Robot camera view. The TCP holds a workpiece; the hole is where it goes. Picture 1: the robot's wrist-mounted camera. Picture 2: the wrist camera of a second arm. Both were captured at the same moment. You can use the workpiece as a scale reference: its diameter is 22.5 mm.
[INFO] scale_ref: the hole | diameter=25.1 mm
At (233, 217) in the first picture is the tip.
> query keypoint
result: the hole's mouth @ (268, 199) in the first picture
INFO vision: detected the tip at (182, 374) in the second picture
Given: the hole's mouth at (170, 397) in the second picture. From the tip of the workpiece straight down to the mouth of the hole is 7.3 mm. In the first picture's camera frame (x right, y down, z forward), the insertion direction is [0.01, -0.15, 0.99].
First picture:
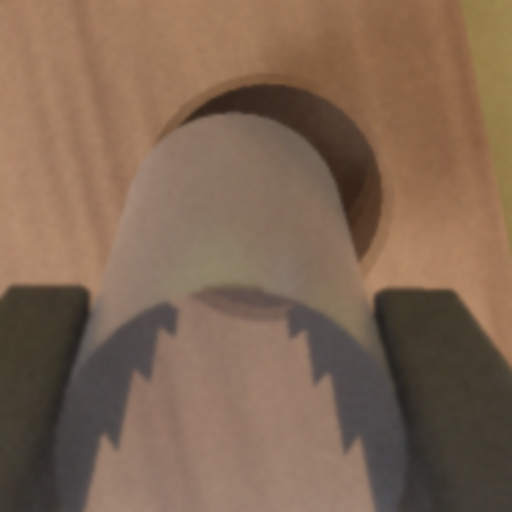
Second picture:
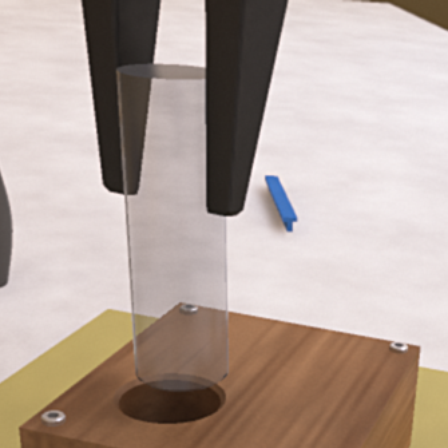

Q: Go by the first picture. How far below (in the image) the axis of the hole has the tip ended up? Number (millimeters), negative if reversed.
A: 1
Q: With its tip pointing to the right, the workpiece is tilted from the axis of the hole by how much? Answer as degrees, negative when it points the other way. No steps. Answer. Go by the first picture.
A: -2
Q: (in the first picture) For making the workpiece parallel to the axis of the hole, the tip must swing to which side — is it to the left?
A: No
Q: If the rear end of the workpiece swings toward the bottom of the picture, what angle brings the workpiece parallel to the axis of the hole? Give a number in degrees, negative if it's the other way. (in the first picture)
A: -1
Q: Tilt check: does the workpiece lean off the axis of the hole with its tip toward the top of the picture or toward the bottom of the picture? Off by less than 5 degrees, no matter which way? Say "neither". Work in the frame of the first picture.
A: neither
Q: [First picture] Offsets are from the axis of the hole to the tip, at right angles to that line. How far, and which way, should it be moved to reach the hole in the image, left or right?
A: 3 mm right
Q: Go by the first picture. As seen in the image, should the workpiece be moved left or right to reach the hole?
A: Right
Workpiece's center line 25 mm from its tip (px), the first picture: (233, 276)
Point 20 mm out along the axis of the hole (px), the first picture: (264, 238)
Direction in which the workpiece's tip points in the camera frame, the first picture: [-0.03, -0.16, 0.99]
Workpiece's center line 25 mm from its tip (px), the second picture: (178, 278)
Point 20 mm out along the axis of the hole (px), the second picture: (168, 324)
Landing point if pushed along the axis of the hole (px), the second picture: (183, 400)
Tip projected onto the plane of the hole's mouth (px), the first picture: (236, 203)
